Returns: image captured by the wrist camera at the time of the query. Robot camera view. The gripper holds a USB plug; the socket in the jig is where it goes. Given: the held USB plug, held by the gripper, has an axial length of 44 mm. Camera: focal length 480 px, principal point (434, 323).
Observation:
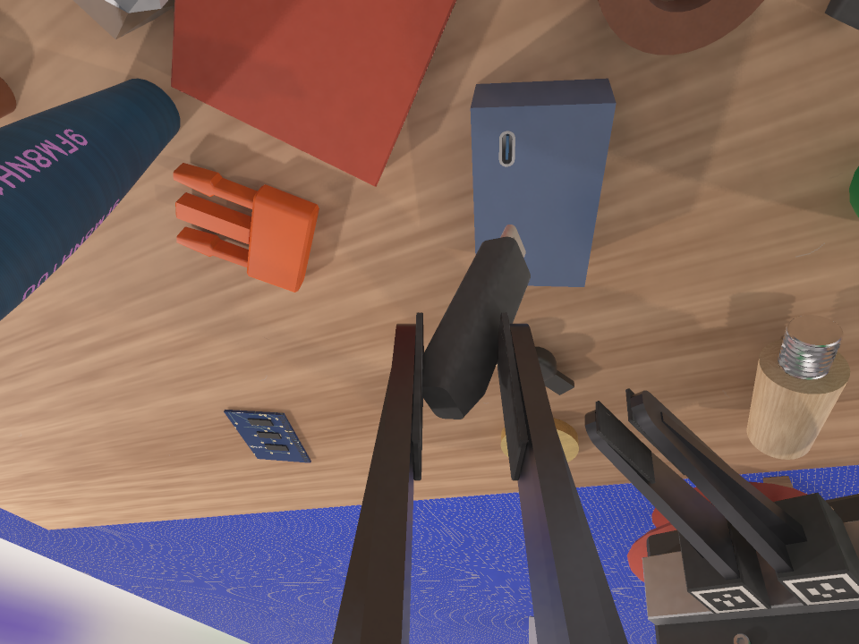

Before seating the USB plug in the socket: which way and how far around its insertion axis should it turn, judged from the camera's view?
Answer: clockwise 22°

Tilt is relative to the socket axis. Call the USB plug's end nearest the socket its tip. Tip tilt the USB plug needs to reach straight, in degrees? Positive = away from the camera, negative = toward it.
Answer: +2°

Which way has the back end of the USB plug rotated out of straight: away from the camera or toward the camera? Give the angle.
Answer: Away from the camera, 2°

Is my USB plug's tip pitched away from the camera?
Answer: No.

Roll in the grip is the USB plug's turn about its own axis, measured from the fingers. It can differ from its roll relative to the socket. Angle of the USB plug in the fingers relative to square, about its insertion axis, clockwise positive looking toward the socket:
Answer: -28°

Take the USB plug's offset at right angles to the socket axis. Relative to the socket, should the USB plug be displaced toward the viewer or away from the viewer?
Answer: Toward the viewer

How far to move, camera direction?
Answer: 1 mm toward the camera.

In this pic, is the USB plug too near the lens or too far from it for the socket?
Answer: Too far

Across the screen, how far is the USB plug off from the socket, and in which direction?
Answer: 3 mm to the right

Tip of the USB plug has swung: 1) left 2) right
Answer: 2
